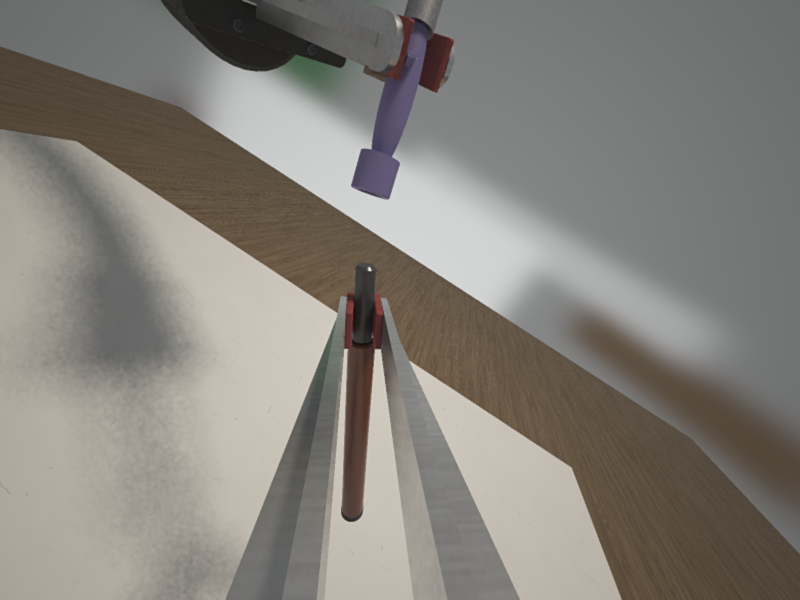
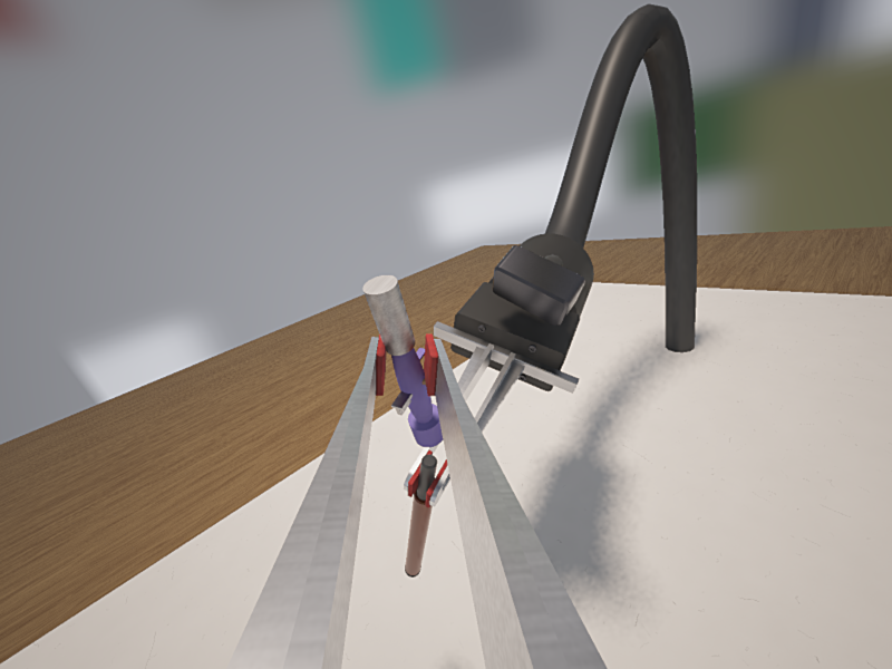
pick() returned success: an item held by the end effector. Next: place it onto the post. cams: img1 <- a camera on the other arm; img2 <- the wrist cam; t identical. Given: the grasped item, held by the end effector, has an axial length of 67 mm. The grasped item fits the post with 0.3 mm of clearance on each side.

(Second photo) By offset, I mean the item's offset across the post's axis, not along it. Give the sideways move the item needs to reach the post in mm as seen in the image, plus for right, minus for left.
+1 mm
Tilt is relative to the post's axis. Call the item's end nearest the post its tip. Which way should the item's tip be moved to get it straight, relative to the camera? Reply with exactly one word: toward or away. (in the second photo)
toward
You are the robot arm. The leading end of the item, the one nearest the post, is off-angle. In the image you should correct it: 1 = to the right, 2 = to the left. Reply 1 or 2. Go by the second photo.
2
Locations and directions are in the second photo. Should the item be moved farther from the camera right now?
Yes
